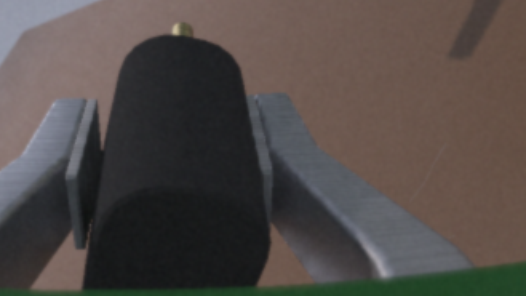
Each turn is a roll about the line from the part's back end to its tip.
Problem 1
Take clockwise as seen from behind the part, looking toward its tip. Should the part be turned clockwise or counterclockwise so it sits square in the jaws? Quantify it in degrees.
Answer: 15° counterclockwise
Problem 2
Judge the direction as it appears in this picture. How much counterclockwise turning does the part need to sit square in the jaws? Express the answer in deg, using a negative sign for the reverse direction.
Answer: +15
